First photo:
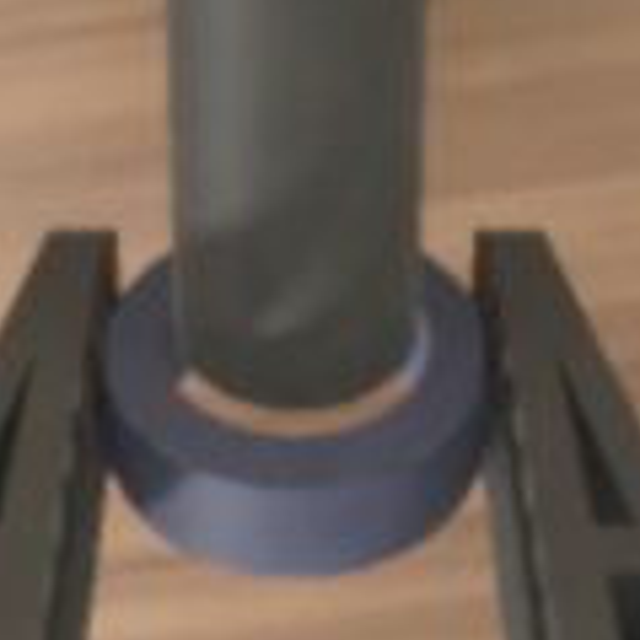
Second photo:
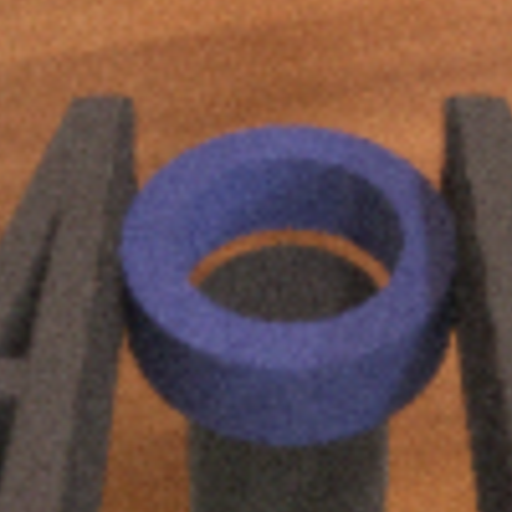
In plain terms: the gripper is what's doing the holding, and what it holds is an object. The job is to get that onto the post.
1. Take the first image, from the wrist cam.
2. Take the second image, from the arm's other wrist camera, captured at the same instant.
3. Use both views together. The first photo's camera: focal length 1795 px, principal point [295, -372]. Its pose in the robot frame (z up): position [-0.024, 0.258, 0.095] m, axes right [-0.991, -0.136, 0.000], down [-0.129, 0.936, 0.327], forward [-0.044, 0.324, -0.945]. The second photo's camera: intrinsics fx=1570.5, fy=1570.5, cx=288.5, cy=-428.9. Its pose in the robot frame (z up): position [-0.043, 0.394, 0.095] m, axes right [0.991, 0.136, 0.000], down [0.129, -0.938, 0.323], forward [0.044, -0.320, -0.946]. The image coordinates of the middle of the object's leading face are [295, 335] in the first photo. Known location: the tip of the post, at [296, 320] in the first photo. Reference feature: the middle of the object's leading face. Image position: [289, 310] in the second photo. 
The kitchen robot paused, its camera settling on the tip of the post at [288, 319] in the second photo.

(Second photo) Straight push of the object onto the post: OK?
Yes. It's lined up and straight, so guide it straight on.
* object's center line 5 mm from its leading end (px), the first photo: [295, 412]
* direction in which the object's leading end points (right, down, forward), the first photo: [0.00, -0.94, -0.33]
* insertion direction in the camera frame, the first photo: [0.00, -0.95, -0.33]
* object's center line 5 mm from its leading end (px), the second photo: [289, 243]
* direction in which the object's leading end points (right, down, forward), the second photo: [0.00, 0.95, 0.32]
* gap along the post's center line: 0.001 m
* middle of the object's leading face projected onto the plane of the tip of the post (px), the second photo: [289, 320]
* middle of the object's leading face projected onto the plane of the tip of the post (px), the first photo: [295, 321]
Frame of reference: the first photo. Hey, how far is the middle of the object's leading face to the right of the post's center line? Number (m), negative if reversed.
0.000
